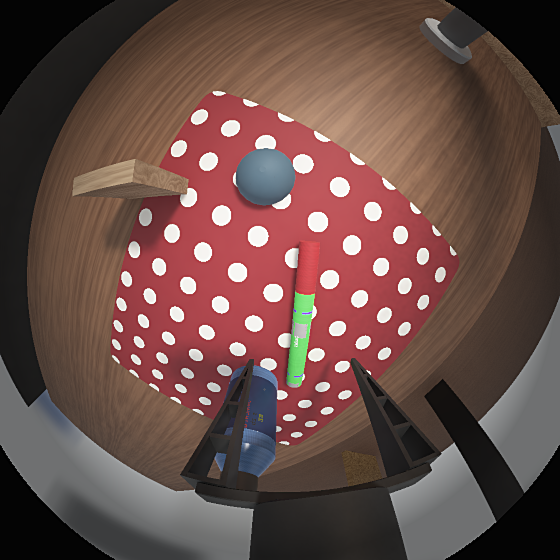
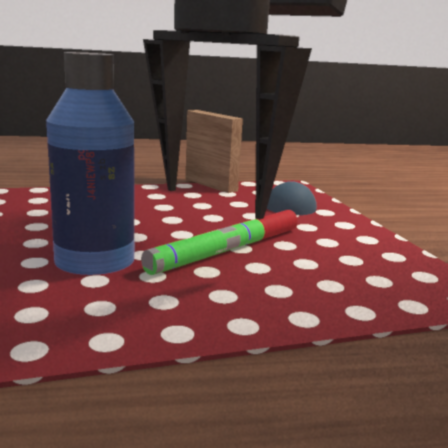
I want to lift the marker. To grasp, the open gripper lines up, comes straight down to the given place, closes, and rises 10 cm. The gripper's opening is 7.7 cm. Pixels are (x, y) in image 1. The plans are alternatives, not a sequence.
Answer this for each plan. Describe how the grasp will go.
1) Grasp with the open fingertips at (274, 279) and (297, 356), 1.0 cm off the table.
A finger hits the marker on the way in.
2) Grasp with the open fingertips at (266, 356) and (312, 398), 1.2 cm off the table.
It slips out as the fingers close.
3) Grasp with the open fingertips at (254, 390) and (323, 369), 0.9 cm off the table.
A finger hits the bottle on the way in.
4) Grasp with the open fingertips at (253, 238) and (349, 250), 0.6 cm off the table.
It's held firmly, and lifts cleanly.
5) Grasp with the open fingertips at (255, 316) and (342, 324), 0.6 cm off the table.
It's held firmly, and lifts cleanly.
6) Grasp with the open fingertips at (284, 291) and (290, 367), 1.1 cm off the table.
A finger hits the marker on the way in.
